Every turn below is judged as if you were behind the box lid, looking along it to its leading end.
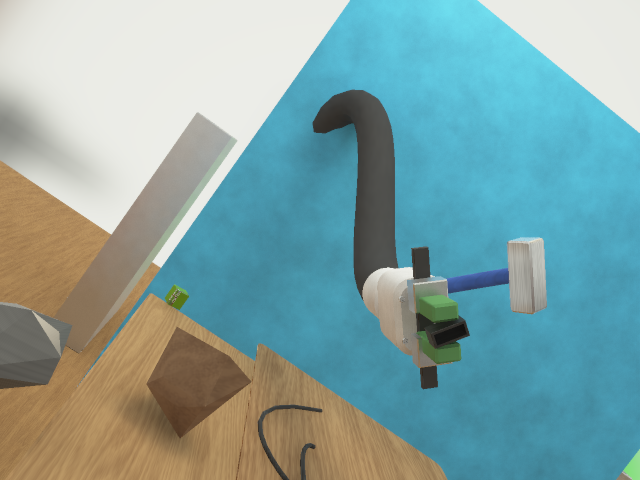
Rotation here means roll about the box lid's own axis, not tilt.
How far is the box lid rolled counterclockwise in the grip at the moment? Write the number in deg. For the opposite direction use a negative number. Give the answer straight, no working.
-14.2

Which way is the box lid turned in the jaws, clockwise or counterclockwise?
clockwise
